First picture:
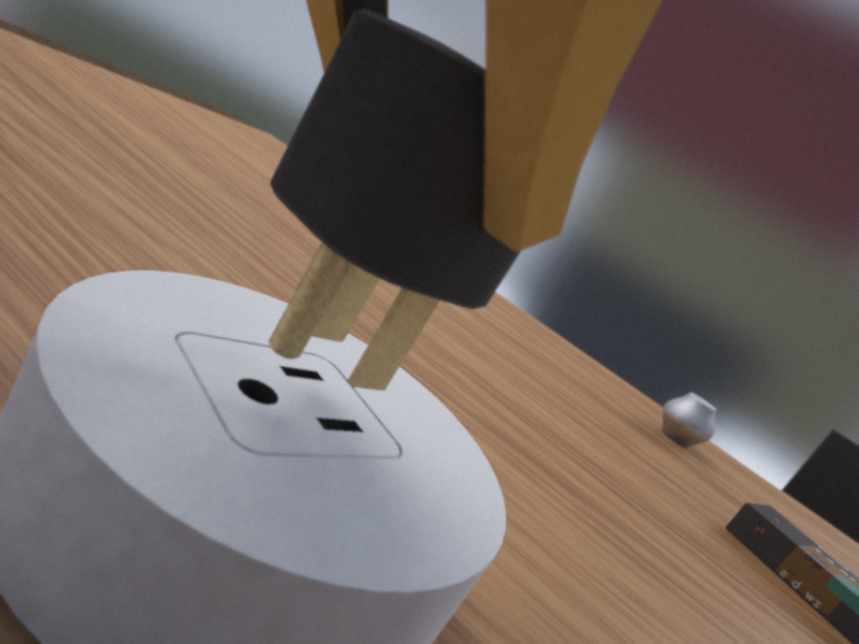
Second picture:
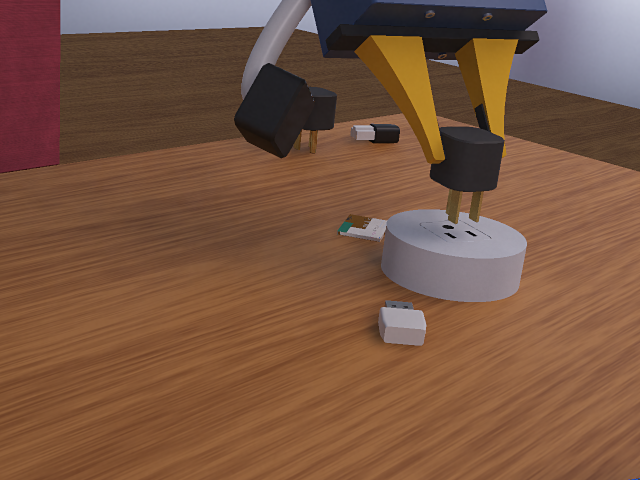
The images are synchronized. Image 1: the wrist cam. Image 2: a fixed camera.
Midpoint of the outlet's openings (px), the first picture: (292, 395)
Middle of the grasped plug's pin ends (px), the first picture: (317, 357)
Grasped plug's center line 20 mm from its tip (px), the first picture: (385, 236)
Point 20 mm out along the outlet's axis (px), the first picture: (358, 279)
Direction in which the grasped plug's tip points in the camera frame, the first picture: [-0.51, 0.83, 0.25]
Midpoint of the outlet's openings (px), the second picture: (454, 231)
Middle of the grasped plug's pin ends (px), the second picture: (457, 218)
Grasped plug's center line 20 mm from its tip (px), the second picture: (463, 179)
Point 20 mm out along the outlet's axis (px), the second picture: (461, 192)
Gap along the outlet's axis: 0.70 cm
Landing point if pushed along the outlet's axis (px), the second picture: (454, 231)
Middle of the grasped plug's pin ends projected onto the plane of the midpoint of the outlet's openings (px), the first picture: (294, 396)
